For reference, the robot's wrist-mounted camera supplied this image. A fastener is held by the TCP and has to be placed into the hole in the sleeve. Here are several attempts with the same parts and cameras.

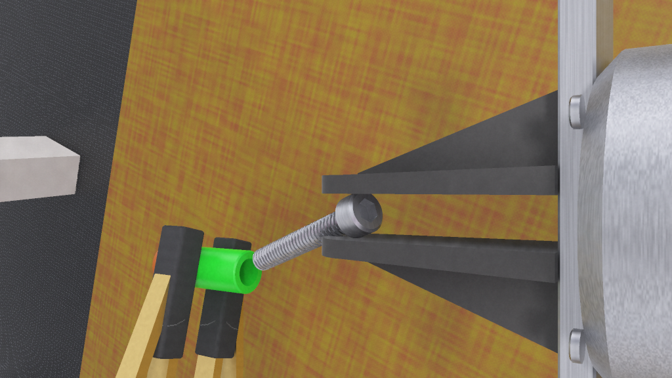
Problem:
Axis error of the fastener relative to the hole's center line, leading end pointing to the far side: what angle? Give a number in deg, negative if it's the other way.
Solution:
+20.9
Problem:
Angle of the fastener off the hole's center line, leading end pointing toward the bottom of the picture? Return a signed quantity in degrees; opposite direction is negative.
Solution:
+15.6
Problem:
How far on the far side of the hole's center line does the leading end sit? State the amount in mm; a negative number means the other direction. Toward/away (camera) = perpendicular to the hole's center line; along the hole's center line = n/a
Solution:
+0.3
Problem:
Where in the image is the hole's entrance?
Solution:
(248, 272)
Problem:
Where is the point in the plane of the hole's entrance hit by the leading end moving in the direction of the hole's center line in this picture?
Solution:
(251, 259)
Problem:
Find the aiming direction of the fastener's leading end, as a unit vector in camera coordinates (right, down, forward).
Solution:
[-0.60, 0.32, 0.73]

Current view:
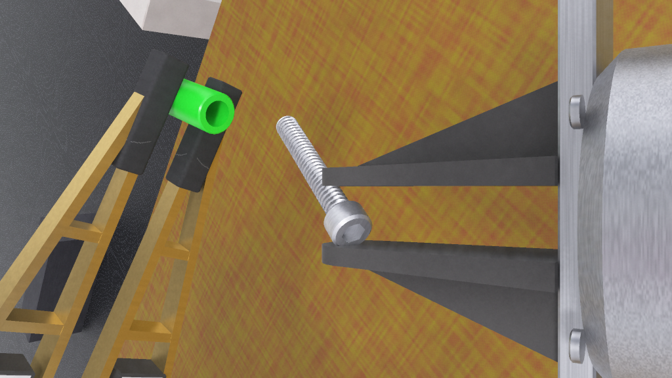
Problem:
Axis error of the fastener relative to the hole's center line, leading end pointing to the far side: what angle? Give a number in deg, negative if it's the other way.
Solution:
+9.5
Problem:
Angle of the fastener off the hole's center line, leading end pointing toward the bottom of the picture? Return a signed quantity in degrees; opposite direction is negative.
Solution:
-21.4
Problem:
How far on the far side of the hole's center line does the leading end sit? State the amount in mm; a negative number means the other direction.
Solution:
+9.2
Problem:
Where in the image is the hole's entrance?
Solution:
(217, 113)
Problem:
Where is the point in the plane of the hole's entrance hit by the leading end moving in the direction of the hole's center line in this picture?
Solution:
(248, 110)
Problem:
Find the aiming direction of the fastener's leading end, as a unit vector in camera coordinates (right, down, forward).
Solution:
[-0.38, -0.59, 0.71]

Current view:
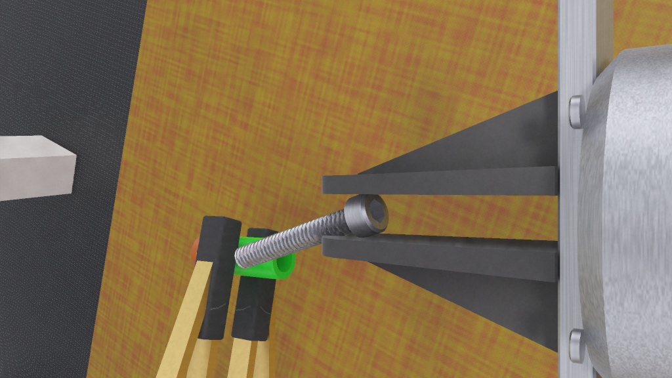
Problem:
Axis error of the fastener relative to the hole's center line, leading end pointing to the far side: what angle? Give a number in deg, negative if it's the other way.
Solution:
+9.6
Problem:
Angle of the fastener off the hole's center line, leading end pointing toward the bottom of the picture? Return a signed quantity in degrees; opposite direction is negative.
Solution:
+15.9
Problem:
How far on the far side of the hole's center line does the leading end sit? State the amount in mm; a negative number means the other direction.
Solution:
-19.0
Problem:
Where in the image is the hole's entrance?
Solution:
(284, 259)
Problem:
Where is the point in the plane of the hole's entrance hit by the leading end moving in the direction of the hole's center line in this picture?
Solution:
(240, 257)
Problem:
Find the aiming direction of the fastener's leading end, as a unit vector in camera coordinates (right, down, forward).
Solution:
[-0.74, 0.30, 0.61]

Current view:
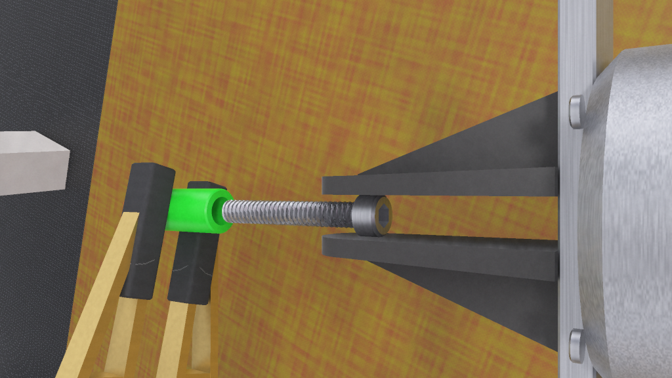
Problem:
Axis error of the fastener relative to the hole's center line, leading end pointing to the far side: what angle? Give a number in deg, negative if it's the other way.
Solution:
0.0
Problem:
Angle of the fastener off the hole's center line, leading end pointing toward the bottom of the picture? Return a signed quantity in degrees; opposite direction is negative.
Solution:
0.0
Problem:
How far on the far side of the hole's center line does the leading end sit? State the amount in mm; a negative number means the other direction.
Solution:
0.0
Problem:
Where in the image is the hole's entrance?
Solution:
(221, 211)
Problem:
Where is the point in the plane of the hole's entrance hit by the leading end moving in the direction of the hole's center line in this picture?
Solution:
(221, 211)
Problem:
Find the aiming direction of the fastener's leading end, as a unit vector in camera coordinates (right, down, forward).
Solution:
[-0.85, 0.00, 0.53]

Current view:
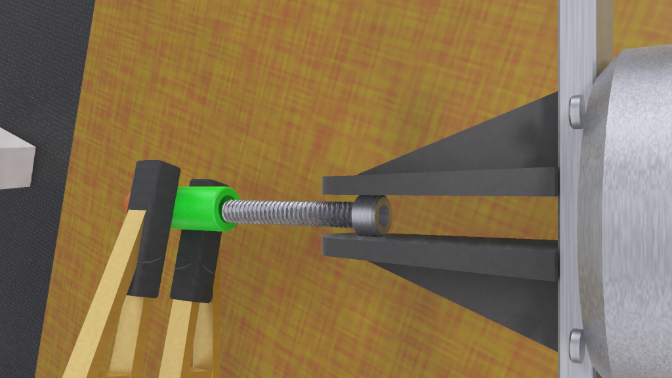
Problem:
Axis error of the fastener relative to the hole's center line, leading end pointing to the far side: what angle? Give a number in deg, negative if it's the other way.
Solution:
+3.0
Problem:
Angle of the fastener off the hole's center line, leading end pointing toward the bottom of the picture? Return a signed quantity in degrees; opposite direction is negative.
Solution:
+0.1
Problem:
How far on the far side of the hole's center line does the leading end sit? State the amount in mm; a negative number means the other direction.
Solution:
-1.1
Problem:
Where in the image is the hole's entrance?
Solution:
(228, 209)
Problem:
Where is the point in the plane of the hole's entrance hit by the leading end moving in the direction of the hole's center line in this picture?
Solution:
(225, 211)
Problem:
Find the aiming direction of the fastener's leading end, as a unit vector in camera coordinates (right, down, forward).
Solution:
[-0.85, 0.00, 0.53]

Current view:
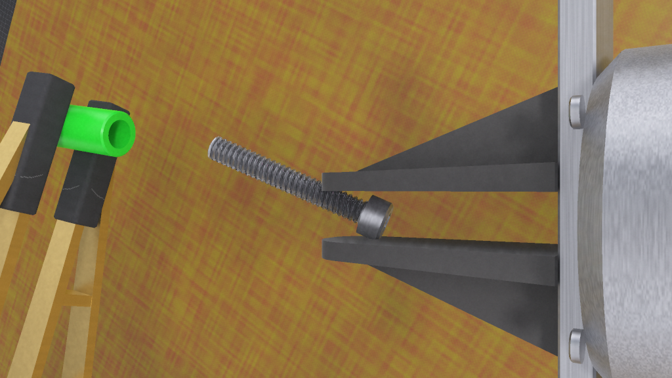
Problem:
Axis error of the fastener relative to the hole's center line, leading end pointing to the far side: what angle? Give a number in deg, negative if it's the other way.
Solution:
-13.5
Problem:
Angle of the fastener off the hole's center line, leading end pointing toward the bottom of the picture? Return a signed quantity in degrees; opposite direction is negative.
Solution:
-14.2
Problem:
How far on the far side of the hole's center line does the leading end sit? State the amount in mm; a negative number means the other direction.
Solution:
+2.8
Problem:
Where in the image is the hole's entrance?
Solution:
(119, 134)
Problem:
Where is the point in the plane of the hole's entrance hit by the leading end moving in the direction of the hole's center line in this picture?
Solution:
(128, 134)
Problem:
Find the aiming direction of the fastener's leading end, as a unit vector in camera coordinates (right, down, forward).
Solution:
[-0.90, -0.39, 0.18]

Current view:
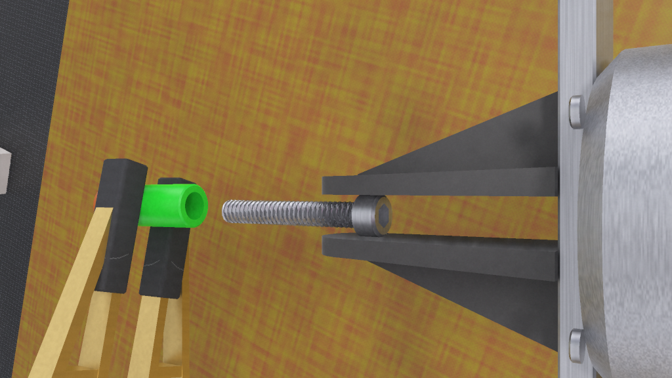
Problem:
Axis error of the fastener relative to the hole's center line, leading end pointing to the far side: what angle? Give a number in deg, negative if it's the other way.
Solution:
+4.7
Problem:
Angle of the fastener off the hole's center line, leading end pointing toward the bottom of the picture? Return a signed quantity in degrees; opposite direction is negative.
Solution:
-0.7
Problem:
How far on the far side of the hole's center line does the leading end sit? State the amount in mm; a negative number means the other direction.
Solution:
+0.1
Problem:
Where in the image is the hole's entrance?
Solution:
(194, 205)
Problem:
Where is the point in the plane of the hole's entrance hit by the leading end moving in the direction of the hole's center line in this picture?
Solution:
(194, 210)
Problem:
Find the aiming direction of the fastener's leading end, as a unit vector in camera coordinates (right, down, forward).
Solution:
[-0.85, 0.00, 0.53]

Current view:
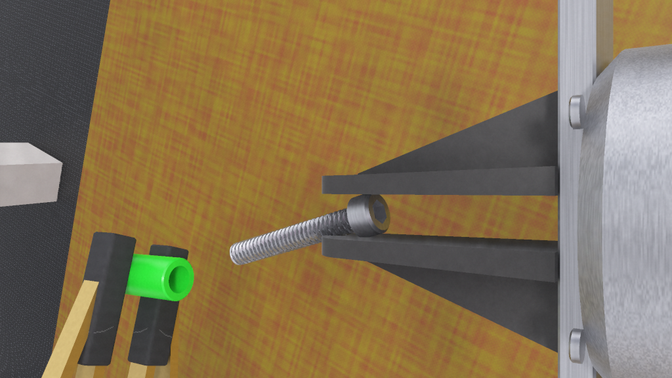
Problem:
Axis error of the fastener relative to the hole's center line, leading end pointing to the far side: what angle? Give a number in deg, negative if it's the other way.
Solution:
+7.0
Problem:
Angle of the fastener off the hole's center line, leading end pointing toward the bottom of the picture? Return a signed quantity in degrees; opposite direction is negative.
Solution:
+14.6
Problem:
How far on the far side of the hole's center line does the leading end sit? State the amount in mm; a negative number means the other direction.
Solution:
+1.6
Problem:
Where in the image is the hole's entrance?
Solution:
(179, 279)
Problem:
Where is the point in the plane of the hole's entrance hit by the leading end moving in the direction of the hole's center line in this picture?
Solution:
(187, 250)
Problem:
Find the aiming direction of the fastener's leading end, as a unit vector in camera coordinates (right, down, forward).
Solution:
[-0.78, 0.27, 0.57]
